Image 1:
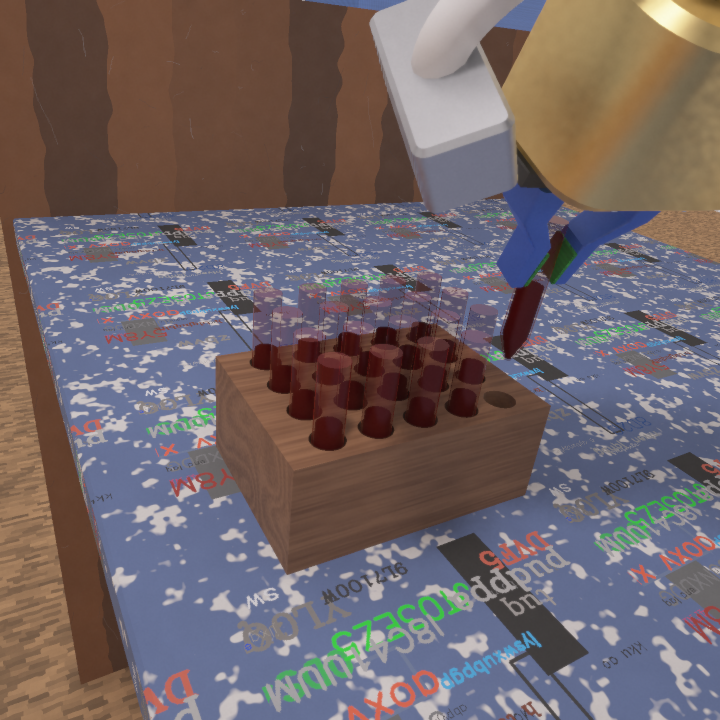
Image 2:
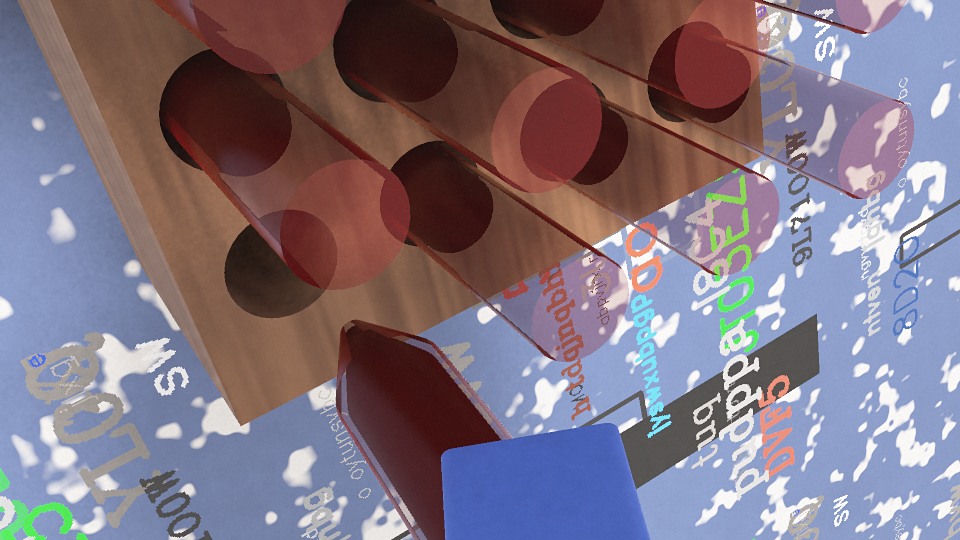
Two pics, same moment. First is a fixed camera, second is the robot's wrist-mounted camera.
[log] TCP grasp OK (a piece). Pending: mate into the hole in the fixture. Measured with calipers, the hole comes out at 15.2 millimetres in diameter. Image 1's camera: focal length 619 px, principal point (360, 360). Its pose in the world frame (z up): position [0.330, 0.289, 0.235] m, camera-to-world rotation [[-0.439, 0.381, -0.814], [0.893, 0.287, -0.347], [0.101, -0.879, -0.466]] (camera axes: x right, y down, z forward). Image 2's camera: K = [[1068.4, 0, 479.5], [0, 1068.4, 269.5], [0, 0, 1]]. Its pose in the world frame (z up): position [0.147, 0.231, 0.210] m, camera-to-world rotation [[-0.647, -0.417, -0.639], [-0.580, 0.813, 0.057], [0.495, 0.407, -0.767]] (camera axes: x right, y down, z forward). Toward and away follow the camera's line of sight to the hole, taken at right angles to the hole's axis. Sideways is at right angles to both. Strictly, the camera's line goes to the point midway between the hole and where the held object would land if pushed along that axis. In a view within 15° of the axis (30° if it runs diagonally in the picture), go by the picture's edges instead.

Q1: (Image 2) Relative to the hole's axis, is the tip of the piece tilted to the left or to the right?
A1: right
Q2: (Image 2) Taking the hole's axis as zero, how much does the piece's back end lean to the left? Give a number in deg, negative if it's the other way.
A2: 3.9
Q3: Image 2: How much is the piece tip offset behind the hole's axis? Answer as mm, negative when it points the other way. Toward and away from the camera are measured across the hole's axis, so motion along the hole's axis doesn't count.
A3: -0.1
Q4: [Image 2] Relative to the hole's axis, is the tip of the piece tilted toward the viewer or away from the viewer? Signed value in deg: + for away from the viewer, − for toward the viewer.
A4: -1.2
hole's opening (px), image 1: (499, 399)
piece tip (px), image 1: (507, 359)
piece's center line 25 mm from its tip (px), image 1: (523, 308)
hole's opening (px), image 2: (282, 264)
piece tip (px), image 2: (353, 331)
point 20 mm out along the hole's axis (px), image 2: (344, 335)
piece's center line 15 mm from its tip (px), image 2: (406, 406)
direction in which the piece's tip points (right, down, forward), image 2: [-0.45, -0.46, 0.76]
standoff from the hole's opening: 20.7 mm
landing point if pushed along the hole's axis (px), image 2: (288, 259)
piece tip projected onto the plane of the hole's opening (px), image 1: (497, 398)
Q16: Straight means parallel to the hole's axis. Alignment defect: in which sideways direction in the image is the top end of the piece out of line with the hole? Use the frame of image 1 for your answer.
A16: Right
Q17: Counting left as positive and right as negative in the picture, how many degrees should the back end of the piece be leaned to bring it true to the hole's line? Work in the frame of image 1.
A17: 4.0°
